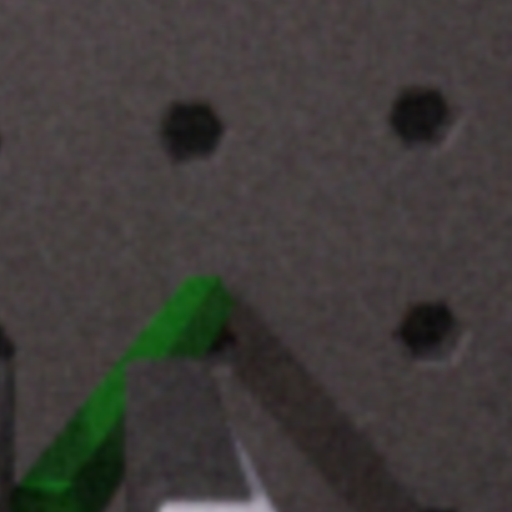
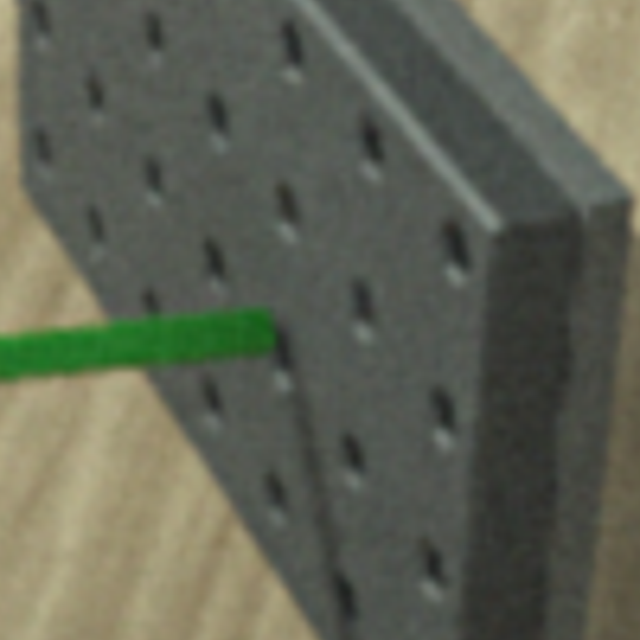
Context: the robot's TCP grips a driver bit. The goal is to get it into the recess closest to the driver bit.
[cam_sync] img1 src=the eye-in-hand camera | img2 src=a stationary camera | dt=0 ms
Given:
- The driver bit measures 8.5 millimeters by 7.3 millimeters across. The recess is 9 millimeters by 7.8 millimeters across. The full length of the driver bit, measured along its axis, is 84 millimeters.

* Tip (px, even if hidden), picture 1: [205, 301]
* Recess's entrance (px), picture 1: [205, 344]
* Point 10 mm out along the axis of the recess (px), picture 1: [205, 363]
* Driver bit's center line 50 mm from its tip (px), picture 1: [128, 407]
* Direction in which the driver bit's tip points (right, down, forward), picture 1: [0.24, -0.12, 0.96]
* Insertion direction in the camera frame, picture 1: [0.09, -0.12, 0.99]
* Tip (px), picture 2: [271, 330]
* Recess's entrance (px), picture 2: [281, 359]
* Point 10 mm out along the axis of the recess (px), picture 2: [225, 371]
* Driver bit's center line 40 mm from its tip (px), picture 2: [35, 355]
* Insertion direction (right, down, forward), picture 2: [0.94, -0.23, 0.26]
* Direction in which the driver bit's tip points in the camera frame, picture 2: [0.98, -0.12, 0.15]
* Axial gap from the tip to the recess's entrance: 2.0 mm
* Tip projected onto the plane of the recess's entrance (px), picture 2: [282, 328]
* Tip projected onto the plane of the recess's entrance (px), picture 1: [205, 298]

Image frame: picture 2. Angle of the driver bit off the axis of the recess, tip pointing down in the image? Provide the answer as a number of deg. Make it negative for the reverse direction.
+6

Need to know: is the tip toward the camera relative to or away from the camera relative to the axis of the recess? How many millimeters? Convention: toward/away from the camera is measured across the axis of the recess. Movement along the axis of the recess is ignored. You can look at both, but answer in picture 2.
Toward, 4.1 mm

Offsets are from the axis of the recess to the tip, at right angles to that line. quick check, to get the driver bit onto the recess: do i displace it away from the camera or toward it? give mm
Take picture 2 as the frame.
away from the camera, 4.1 mm

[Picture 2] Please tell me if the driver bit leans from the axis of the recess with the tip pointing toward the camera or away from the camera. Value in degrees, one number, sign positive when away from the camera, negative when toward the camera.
-7

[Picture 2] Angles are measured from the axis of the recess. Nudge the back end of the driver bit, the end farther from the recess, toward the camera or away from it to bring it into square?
Toward the camera
